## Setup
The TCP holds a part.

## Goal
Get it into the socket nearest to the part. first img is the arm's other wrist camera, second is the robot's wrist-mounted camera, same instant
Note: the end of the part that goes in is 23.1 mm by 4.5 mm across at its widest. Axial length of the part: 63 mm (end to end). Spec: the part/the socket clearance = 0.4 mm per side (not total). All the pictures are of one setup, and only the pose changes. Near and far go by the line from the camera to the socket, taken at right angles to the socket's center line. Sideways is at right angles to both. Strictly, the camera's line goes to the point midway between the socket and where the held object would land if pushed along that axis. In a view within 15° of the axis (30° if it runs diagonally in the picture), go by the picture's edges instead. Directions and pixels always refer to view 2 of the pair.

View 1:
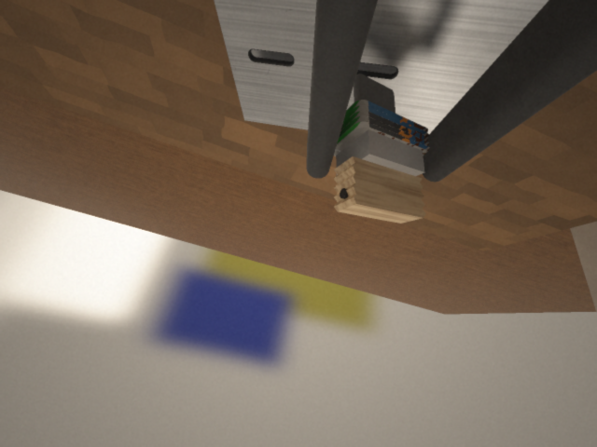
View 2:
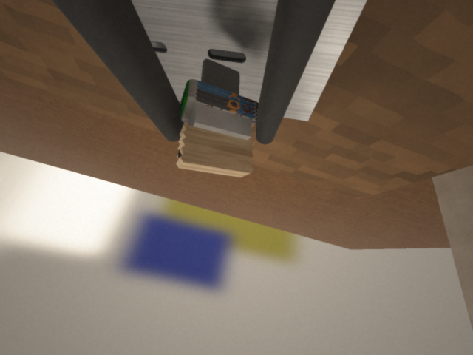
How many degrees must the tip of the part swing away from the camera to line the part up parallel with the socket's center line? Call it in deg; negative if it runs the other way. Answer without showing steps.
7
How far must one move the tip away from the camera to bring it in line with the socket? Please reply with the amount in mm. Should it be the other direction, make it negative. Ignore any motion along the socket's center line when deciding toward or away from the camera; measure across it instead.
2.9
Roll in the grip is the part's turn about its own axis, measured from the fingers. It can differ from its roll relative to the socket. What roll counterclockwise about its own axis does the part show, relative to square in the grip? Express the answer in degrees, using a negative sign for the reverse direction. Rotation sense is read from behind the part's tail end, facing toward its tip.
-26
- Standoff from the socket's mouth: 15.7 mm

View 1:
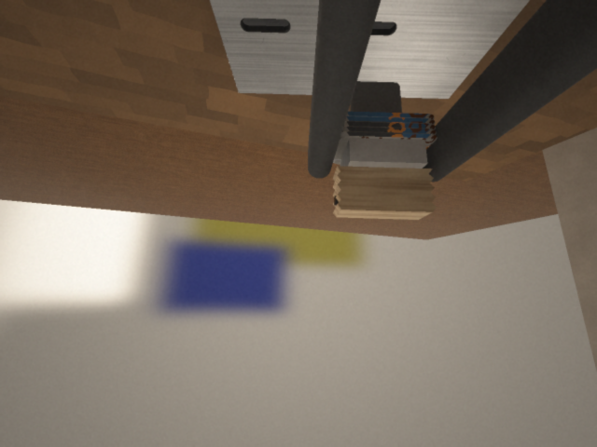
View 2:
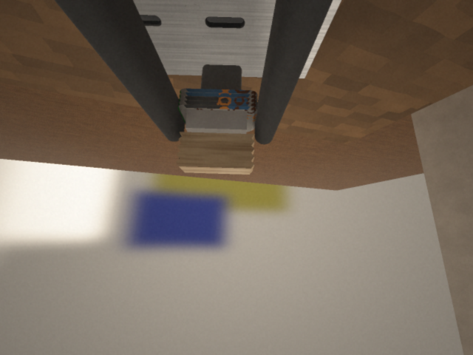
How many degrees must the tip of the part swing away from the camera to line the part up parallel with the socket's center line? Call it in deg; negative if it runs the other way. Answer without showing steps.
0
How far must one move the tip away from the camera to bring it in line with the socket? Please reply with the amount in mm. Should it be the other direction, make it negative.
0.0
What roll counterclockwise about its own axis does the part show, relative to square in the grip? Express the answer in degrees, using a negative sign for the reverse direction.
0
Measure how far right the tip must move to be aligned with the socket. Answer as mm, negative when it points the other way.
0.0
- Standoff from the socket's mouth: 34.5 mm

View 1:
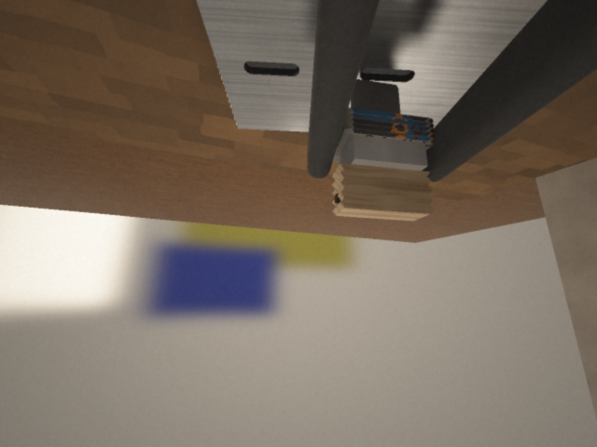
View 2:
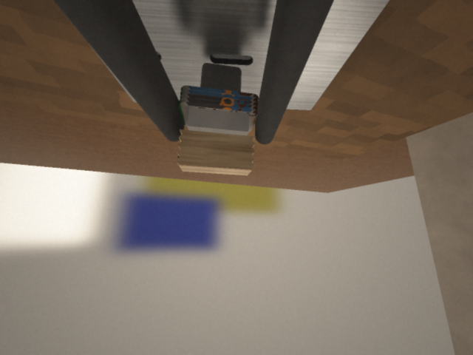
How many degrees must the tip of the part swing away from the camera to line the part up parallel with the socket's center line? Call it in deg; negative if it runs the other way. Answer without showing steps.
1
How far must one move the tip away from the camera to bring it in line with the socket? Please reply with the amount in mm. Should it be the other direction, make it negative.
-2.4
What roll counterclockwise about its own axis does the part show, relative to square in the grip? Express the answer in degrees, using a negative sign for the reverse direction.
-8
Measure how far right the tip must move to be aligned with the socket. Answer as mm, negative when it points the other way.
5.3
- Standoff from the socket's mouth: 3.9 mm
